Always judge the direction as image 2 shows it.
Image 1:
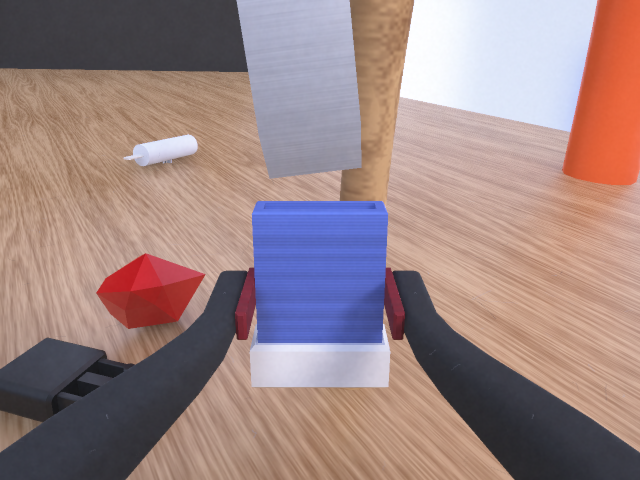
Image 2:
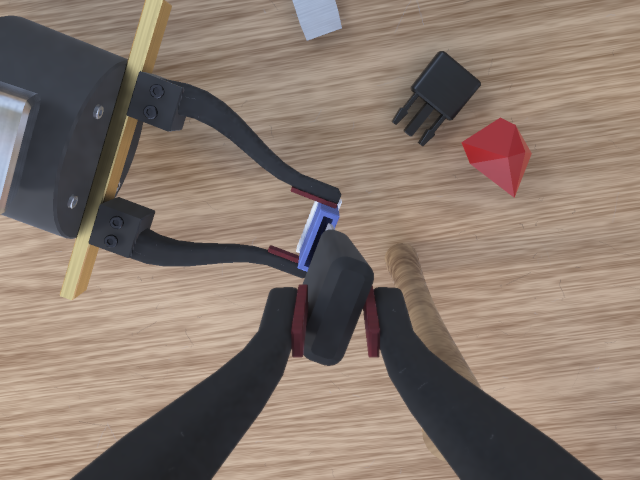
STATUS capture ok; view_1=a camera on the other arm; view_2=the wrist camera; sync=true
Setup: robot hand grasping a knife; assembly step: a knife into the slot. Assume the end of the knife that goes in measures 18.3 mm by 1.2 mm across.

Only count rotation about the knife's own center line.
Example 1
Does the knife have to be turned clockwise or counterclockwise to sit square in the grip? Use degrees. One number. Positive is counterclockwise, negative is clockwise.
21

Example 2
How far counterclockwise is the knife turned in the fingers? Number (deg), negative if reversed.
-21
